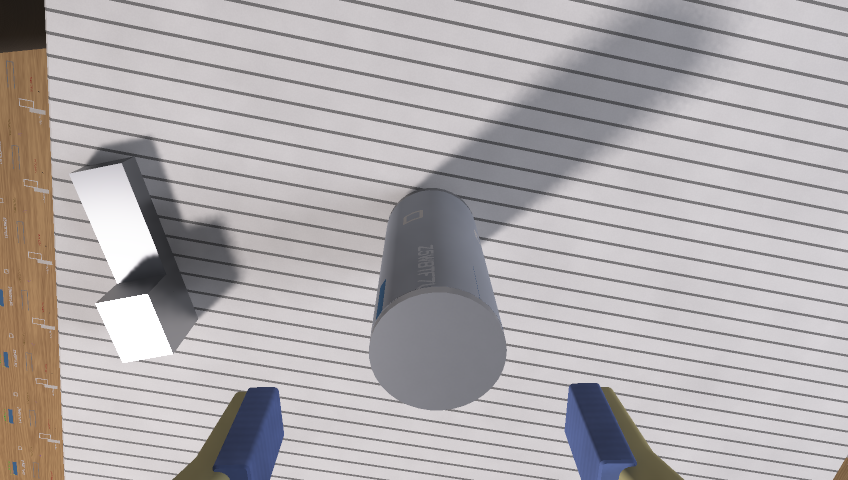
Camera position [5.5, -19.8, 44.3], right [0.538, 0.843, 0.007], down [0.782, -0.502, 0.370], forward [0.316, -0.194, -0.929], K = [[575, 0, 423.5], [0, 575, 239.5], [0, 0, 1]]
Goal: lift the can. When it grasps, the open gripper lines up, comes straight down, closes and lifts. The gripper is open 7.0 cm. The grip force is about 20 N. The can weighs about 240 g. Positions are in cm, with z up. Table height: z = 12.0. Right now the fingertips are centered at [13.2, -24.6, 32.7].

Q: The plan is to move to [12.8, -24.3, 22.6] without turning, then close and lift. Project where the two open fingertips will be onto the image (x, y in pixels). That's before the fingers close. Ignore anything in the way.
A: [337, 239] and [509, 237]

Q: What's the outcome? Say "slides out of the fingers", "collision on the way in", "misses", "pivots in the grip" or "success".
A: misses

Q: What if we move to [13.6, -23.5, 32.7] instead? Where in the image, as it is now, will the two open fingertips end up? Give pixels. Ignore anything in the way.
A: [329, 402] and [615, 398]

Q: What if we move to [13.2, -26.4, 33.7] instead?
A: [214, 472] and [511, 468]

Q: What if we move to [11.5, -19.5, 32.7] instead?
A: [417, 252] and [736, 248]

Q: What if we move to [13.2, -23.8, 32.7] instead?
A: [310, 395] and [598, 392]

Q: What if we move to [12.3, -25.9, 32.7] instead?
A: [219, 408] and [504, 405]

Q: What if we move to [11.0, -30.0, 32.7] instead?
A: [58, 446] and [336, 443]

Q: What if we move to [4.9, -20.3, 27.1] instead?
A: [266, 2] and [520, 0]
